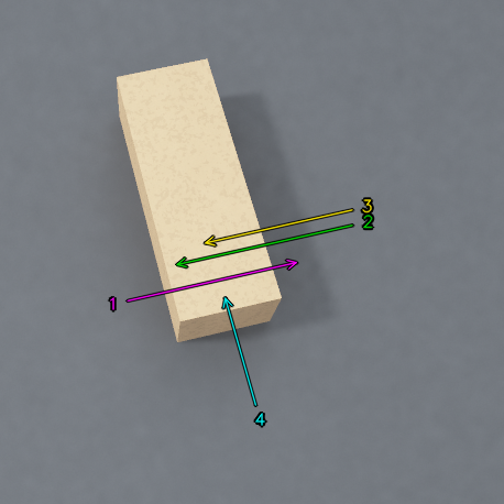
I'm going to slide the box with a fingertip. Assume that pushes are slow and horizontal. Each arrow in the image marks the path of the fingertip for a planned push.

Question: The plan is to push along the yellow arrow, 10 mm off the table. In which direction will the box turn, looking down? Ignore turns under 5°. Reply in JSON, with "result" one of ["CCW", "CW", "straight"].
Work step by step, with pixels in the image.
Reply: The push goes from [352, 209] to [205, 242].
In the image, it goes mostly left.
The center of mass is at [192, 198]. Projected to the push's height, it's at [191, 203].
The push's line passes below the center of mass.
Pushing left, below the center of mass, turns it clockwise.
Answer: {"result": "CW"}
